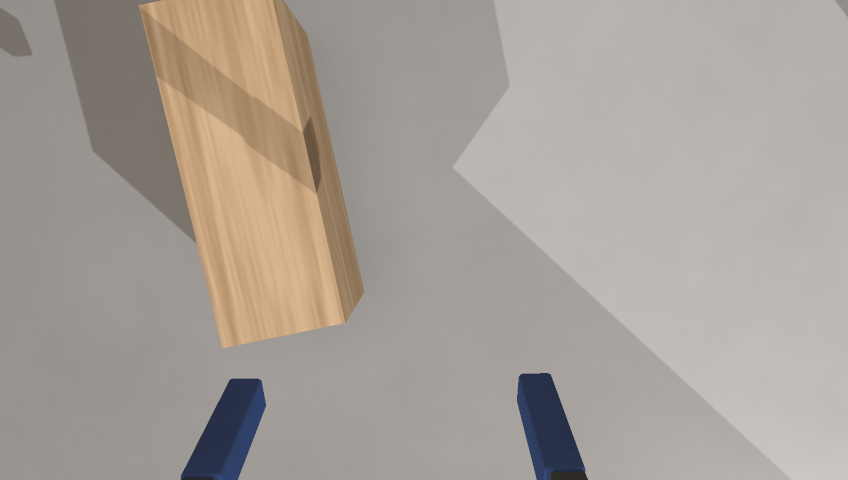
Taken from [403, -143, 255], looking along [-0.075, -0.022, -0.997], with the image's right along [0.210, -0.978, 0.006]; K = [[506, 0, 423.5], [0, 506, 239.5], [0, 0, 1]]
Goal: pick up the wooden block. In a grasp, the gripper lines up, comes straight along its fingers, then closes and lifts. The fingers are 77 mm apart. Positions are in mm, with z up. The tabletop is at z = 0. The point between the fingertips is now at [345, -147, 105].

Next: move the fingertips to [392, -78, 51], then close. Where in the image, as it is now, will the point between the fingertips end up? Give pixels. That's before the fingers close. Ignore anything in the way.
[256, 191]

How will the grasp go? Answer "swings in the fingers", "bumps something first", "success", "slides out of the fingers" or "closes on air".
success

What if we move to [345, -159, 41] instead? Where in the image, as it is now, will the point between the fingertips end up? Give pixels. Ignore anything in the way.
[426, 340]

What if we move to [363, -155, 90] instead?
[429, 325]

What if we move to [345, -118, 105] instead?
[297, 370]

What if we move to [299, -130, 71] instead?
[328, 463]

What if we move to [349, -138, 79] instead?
[373, 346]

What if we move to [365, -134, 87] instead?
[369, 303]

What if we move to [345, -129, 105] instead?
[333, 378]
